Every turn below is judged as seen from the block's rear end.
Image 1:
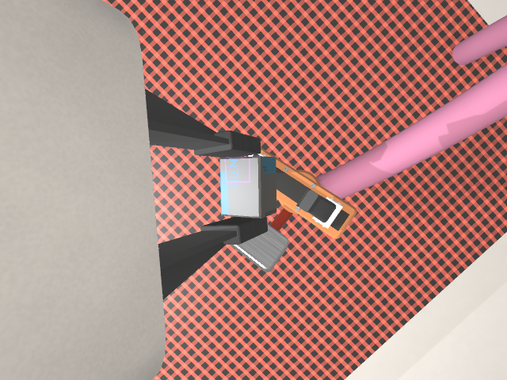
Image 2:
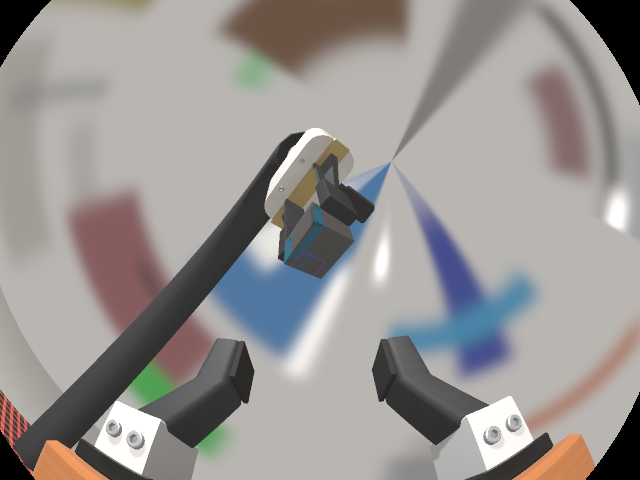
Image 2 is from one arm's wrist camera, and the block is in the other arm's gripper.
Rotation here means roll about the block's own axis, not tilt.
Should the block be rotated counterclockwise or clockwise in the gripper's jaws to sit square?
counterclockwise

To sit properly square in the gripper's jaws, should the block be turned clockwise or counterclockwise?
counterclockwise
